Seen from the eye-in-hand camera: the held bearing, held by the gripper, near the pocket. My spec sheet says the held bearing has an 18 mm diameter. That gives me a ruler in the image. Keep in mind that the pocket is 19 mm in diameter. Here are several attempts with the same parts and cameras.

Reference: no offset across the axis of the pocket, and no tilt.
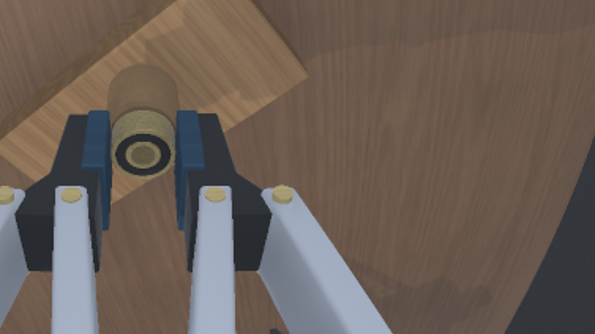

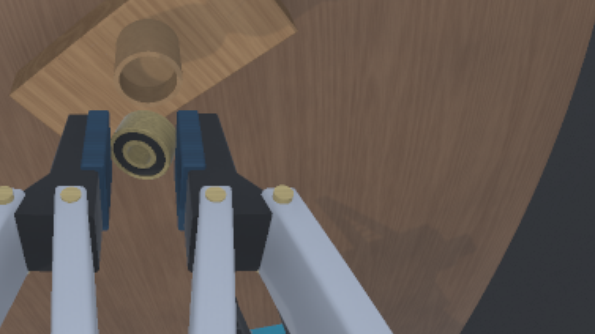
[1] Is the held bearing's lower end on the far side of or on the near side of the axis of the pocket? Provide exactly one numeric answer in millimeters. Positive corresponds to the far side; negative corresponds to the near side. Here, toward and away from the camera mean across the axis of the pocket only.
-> 0
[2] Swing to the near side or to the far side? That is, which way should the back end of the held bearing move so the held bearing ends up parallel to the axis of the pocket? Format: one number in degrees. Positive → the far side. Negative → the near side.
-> 5.7
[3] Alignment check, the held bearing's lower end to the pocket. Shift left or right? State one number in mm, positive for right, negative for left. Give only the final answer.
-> 0
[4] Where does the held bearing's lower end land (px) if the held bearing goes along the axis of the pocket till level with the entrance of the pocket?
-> [148, 80]

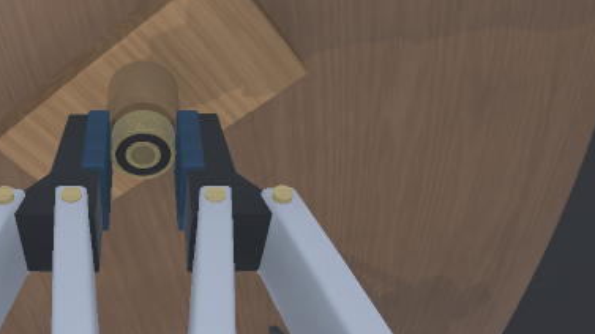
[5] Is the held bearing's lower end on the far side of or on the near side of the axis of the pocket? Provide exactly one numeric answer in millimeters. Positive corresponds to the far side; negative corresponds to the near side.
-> 0
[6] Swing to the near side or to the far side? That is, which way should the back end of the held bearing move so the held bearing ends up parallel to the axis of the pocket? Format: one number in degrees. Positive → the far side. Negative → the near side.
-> 0.0
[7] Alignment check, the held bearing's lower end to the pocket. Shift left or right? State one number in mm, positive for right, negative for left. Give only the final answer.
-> 0
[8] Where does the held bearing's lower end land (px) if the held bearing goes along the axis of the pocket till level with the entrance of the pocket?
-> [143, 130]

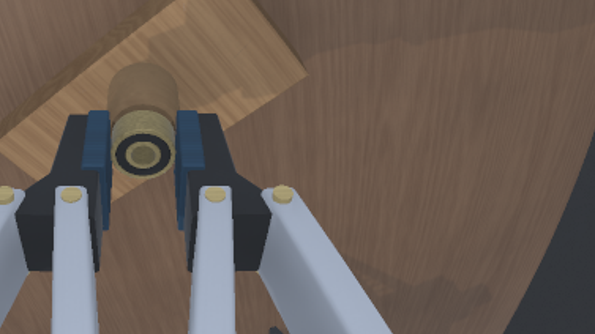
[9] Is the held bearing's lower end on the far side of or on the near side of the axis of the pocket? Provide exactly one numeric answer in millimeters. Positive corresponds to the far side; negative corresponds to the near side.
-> 0
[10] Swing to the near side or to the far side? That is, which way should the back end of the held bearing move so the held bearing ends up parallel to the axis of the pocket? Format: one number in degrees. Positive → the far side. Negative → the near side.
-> 0.0
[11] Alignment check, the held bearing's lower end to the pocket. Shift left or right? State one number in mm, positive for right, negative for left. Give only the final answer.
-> 0
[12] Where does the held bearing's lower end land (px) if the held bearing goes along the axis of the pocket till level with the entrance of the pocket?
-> [143, 131]

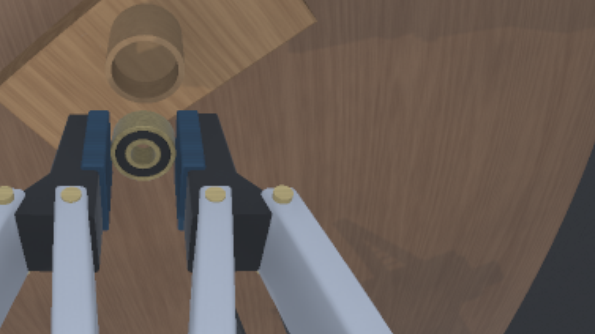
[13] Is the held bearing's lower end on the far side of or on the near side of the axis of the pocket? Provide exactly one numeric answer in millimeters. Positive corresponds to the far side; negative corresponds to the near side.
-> 18
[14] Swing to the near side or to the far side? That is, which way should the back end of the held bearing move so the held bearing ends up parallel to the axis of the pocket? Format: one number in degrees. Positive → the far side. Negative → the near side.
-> 7.5
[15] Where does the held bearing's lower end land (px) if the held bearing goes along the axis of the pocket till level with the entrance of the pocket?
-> [144, 121]

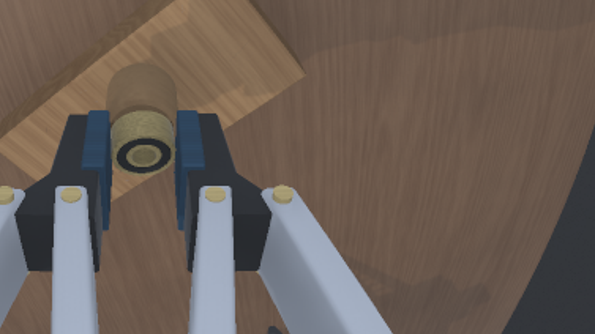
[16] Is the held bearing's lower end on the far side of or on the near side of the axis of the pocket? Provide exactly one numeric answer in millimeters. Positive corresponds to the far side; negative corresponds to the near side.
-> -2
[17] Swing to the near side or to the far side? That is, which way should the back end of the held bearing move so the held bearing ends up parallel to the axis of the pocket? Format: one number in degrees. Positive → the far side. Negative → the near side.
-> -10.0
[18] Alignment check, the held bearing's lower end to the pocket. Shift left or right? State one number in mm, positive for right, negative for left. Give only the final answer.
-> 0
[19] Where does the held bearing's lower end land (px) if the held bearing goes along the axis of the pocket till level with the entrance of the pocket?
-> [141, 126]

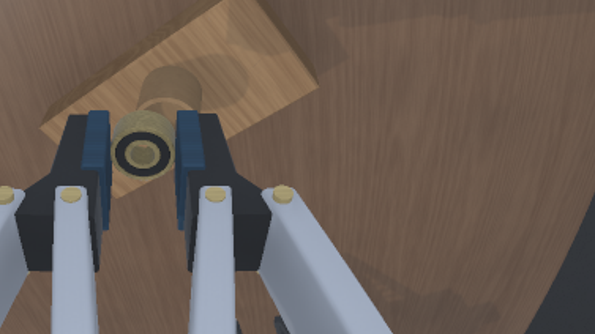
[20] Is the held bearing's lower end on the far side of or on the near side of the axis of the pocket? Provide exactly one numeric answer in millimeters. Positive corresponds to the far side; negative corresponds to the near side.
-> -13
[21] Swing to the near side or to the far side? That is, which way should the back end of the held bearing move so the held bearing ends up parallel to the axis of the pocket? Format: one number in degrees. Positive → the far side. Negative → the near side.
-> 5.6
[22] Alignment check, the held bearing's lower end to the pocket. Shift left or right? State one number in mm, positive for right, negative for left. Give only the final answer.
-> 6
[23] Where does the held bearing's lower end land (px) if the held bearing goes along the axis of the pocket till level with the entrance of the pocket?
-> [154, 91]

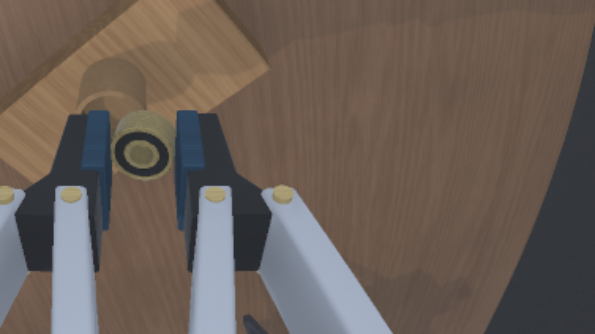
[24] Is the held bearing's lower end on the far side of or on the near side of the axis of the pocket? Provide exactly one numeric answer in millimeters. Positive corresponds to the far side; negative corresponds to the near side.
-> -4
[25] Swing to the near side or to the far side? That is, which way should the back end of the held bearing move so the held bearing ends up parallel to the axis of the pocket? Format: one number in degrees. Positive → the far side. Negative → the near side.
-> 3.0
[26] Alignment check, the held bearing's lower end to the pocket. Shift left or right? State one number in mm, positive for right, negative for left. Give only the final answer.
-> -11
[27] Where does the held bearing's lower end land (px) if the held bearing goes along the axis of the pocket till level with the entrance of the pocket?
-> [146, 111]
